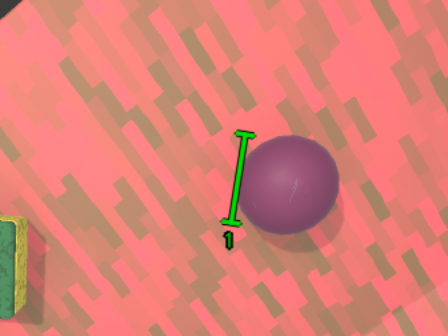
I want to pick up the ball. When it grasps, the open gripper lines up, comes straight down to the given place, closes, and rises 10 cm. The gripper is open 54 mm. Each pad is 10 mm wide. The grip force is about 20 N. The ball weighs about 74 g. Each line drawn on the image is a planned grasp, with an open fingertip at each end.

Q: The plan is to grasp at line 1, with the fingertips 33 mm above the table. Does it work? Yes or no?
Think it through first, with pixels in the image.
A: Open fingertips: (231, 222) and (245, 134)
Way in: clear.
The fingers overlap it by 14 mm from their tips.
They only catch its edge, so the first finger pushes it aside.
Answer: No
